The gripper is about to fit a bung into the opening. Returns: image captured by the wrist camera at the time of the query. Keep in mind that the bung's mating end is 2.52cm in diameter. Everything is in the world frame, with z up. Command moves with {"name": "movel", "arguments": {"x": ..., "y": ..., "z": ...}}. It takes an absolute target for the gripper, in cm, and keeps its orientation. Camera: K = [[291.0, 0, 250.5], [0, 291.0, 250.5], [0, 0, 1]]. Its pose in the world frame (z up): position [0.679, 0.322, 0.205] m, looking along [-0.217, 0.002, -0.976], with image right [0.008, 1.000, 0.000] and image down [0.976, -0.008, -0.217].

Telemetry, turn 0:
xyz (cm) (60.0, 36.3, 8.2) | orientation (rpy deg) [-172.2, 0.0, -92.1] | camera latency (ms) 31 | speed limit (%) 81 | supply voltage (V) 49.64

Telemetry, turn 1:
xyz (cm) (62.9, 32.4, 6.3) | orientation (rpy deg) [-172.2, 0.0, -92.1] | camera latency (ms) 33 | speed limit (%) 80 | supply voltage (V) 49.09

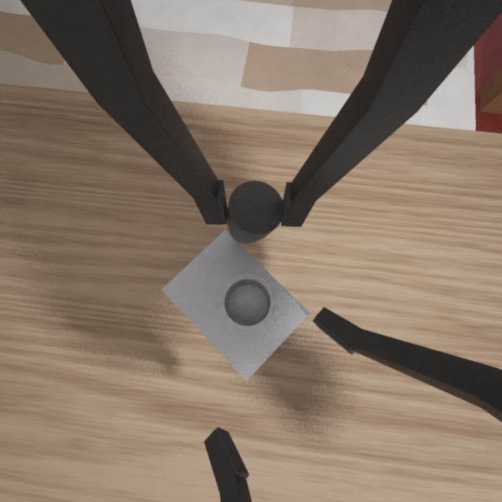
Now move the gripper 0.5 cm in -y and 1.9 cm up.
{"name": "movel", "arguments": {"x": 62.9, "y": 31.9, "z": 8.2}}

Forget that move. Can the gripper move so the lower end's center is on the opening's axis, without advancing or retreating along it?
{"name": "movel", "arguments": {"x": 67.1, "y": 32.5, "z": 6.3}}
